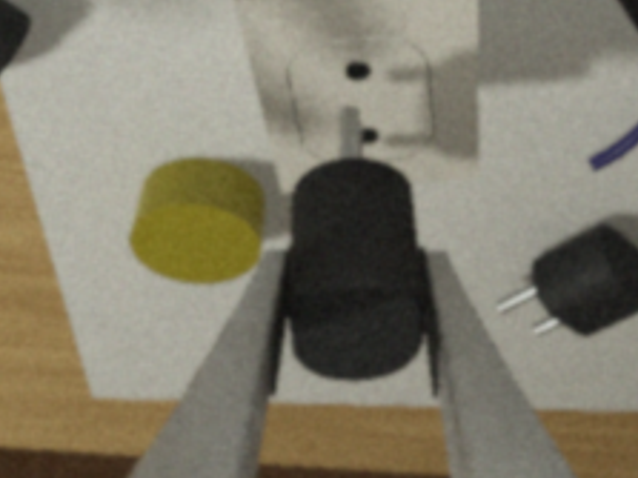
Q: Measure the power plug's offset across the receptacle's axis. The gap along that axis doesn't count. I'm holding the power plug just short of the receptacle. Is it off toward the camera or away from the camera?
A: It's off away from the camera.
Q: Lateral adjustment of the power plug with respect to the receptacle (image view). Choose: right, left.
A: Right
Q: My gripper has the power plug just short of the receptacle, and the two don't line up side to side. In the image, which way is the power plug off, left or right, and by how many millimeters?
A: Left, 2.7 mm
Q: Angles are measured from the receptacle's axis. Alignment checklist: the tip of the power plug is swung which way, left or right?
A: left
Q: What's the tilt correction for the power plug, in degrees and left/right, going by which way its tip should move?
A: 2° right
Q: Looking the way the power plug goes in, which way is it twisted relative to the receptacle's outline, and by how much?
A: Clockwise, 6°
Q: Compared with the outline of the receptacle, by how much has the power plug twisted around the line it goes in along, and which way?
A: Clockwise, 6°.
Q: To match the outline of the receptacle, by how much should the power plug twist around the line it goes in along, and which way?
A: Anticlockwise, 6°.
